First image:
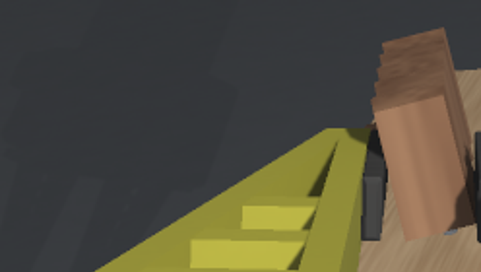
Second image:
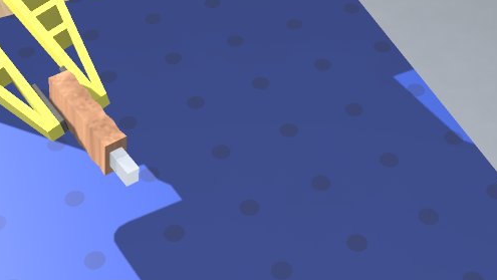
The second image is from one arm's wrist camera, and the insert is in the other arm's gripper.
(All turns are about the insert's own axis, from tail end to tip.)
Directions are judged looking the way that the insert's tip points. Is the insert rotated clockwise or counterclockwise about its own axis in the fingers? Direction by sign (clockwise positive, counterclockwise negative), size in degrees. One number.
-15

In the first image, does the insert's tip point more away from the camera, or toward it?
Away

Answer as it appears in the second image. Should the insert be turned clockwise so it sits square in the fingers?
No

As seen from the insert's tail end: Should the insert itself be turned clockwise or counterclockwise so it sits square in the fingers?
Clockwise

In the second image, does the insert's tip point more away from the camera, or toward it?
Toward
